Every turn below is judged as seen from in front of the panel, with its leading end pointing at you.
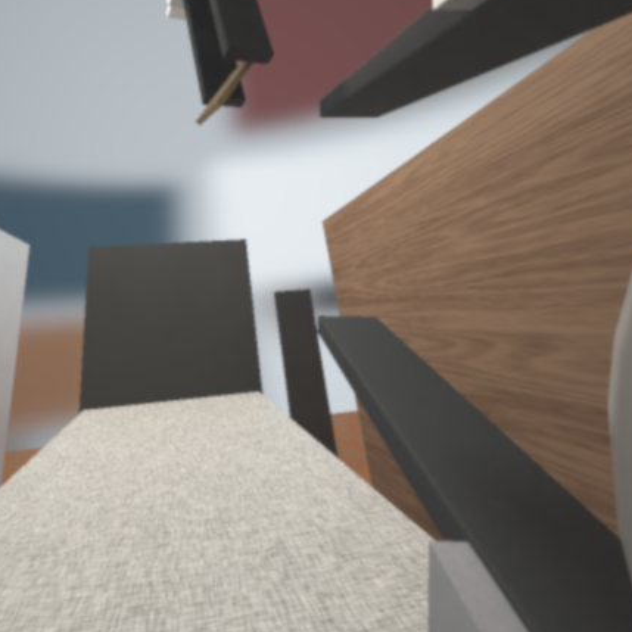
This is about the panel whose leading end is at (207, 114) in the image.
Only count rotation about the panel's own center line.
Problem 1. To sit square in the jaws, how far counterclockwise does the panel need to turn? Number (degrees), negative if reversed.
12.6
